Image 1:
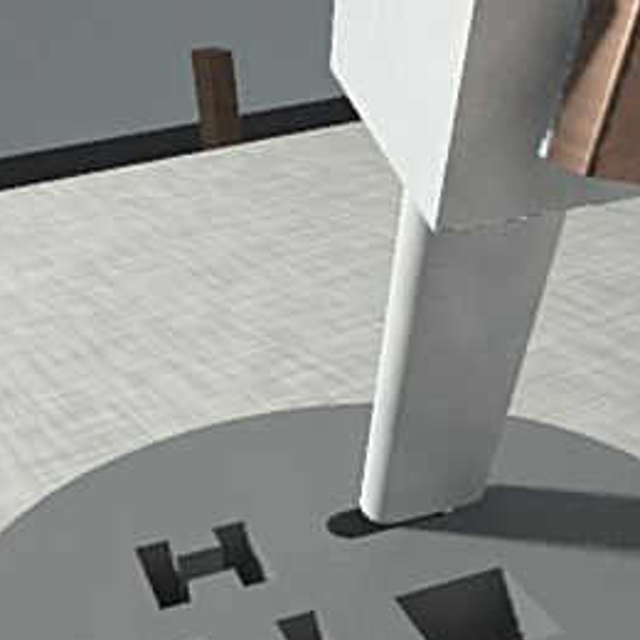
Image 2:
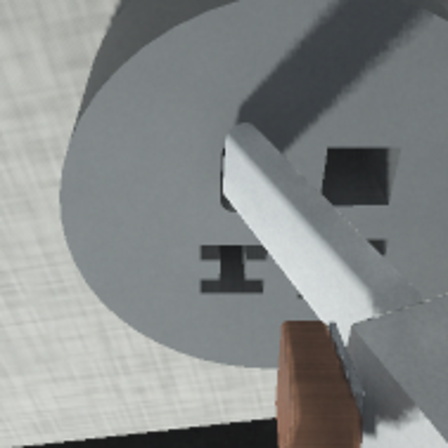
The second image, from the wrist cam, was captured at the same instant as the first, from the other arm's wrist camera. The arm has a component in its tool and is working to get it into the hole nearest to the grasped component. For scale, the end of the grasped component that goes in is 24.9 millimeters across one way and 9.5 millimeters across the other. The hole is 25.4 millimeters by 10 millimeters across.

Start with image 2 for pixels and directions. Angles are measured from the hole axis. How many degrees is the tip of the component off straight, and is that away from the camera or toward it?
3.6°, toward the camera

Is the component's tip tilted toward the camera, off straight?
Yes.

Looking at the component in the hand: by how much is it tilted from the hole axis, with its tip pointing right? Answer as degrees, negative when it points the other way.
-21.5

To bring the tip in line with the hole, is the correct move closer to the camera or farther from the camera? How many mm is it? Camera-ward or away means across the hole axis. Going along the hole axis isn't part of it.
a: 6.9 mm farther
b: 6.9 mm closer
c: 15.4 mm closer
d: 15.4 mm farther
a

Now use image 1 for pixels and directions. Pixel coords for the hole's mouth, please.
x=390, y=514

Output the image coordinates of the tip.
x=422, y=497

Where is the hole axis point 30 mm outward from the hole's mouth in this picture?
x=384, y=364

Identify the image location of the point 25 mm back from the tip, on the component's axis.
x=443, y=404

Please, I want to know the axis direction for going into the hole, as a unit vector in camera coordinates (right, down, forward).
[0.05, 0.81, 0.59]

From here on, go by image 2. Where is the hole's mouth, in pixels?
x=238, y=177

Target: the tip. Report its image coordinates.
x=238, y=160

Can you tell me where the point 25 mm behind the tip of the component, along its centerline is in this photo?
x=281, y=210

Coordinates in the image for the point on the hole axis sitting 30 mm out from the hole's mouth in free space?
x=246, y=245

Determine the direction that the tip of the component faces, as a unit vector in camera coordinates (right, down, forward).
[-0.37, -0.53, 0.76]

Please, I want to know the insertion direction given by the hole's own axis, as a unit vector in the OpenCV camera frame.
[0.01, -0.57, 0.82]

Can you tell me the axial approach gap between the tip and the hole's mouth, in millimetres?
1.6

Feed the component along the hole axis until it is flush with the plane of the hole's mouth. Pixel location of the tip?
x=237, y=157

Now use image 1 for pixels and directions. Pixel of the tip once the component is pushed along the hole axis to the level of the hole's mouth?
x=423, y=504

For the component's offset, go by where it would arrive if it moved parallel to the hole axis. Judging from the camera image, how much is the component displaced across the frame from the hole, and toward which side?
6.2 mm toward the right

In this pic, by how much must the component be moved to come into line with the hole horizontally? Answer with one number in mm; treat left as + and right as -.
+6.2 mm

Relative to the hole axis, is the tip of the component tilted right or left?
left
